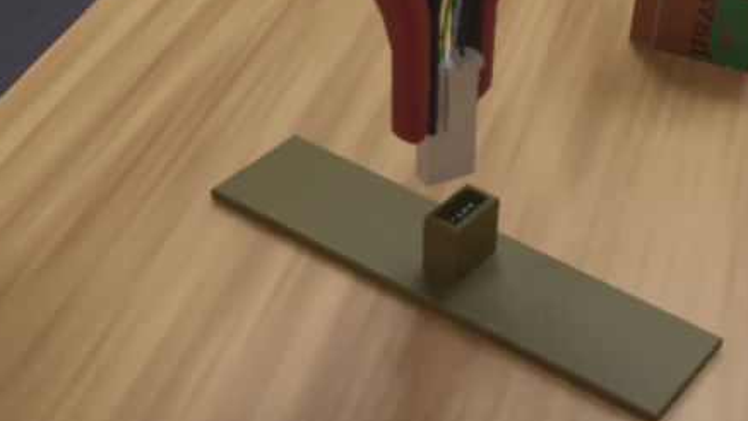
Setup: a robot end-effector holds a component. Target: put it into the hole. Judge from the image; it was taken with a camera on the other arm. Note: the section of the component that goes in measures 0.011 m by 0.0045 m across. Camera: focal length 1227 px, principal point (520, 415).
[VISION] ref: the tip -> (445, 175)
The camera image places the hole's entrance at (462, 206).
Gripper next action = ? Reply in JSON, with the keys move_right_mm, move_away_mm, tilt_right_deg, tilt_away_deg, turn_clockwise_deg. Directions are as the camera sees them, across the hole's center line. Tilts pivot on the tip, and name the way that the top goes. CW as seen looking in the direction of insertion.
{"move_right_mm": 3.5, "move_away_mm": -5.9, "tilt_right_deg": 1, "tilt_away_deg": 0, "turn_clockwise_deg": -26}

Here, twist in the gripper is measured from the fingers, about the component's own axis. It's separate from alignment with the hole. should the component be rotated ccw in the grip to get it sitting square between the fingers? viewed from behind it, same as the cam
yes

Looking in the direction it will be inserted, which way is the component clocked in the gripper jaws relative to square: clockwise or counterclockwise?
Clockwise

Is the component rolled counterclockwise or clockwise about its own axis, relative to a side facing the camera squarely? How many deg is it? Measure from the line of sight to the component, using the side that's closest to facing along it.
28 degrees counterclockwise
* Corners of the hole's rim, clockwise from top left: (434, 215), (468, 188), (489, 197), (455, 225)
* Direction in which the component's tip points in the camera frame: [-0.06, 0.69, 0.72]
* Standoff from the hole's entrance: 0.29 cm
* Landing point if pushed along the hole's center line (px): (445, 187)
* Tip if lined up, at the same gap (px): (462, 194)
